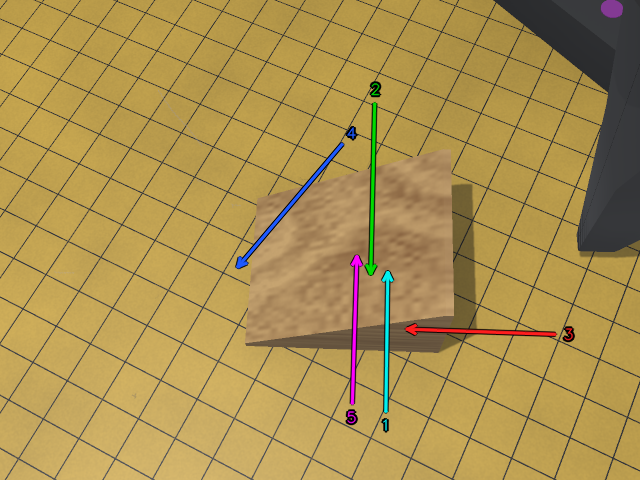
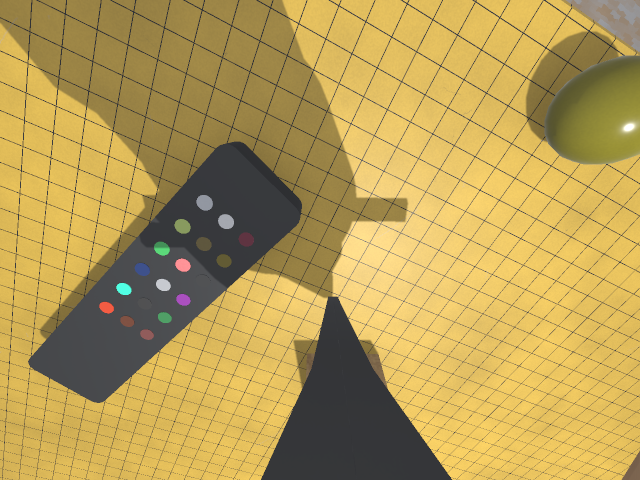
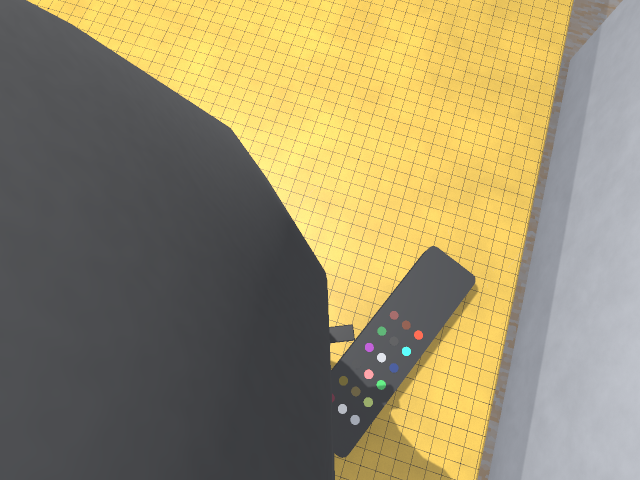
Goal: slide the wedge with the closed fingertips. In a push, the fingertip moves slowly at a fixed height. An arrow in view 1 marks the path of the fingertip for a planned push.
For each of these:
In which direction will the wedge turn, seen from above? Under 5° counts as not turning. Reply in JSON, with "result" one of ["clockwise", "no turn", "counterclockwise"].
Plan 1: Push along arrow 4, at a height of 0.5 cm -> {"result": "counterclockwise"}
